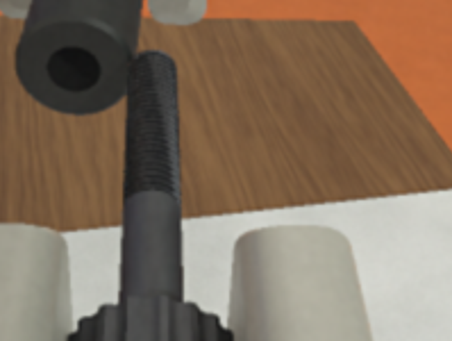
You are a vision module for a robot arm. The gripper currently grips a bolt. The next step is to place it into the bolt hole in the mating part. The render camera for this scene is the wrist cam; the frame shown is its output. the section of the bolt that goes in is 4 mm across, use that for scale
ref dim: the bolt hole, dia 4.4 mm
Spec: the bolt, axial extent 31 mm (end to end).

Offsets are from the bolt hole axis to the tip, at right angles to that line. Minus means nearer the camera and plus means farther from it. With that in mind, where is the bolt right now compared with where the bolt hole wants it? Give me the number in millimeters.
-1.6 mm
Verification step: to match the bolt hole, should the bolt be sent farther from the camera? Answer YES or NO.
YES
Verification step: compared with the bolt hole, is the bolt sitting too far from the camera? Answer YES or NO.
NO
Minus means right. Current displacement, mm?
-6.2 mm
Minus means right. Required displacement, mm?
6.2 mm
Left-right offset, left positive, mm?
-6.2 mm
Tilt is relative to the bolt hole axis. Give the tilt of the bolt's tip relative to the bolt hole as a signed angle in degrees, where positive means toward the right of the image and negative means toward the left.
-3°
